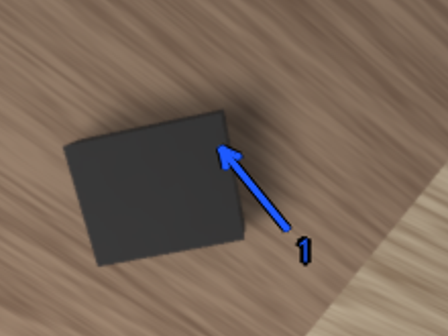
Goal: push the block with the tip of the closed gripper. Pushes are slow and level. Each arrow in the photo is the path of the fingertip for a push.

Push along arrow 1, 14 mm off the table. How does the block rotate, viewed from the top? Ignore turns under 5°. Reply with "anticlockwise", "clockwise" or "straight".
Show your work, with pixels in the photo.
The push goes from (286, 228) to (221, 149).
In the photo, it goes mostly up.
The center of mass is at (160, 189).
The push's line passes right of the center of mass.
Pushing up, right of the center of mass, turns it counterclockwise.
Answer: anticlockwise
